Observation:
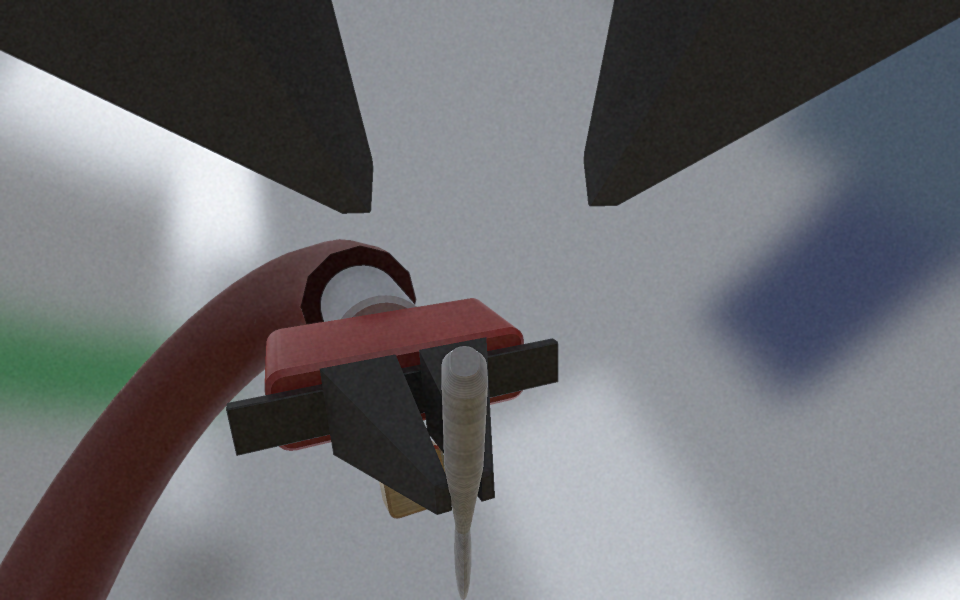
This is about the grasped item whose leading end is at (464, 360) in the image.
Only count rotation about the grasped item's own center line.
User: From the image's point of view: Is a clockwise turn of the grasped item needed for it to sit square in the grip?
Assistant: No
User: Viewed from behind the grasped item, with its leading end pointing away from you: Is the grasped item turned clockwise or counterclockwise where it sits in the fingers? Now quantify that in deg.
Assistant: 17.3° counterclockwise
